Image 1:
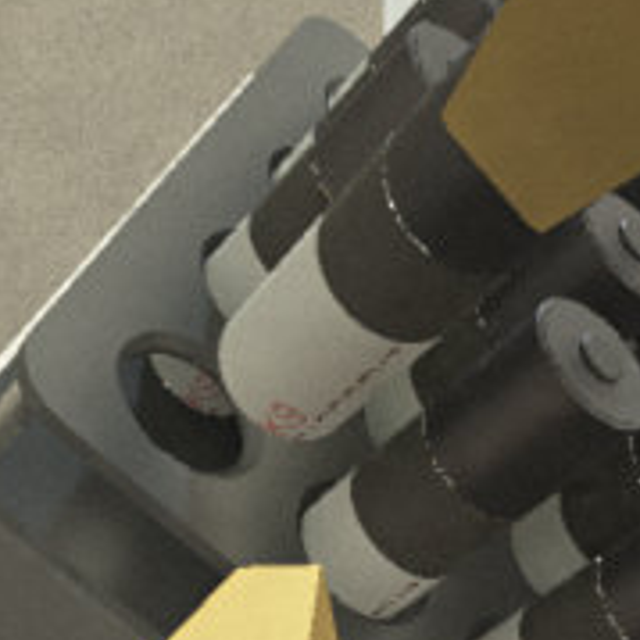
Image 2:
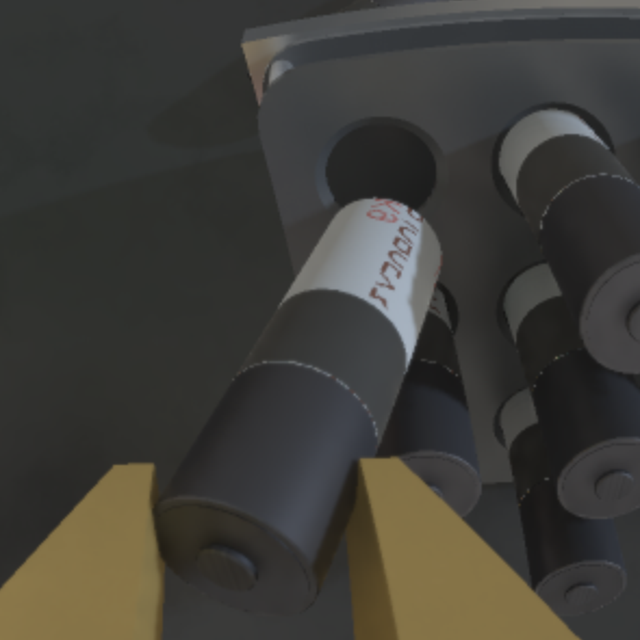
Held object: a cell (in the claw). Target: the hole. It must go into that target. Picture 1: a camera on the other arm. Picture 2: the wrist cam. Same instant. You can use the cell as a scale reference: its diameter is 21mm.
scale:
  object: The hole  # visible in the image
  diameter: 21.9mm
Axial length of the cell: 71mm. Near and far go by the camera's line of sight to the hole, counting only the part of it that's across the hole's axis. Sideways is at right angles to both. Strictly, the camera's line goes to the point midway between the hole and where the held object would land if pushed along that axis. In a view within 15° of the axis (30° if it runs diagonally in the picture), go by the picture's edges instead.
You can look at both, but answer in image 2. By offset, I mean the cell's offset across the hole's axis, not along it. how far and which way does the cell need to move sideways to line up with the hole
2.3 mm right
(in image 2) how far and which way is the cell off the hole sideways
2.3 mm left
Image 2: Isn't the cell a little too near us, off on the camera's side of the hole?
No
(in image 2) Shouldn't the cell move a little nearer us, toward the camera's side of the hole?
Yes
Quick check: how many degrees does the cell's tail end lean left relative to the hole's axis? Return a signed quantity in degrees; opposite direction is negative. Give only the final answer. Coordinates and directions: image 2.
+17
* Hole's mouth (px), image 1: (192, 403)
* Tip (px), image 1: (286, 371)
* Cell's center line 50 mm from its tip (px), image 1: (478, 179)
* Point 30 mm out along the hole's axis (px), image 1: (313, 277)
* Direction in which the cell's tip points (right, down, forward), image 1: [-0.46, 0.28, 0.84]
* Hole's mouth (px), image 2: (382, 178)
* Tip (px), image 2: (383, 250)
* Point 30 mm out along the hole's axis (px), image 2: (399, 258)
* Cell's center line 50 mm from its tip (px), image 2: (291, 441)
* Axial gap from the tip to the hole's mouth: 0.0170 m
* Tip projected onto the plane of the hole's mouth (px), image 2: (376, 207)
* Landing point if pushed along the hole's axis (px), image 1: (219, 438)
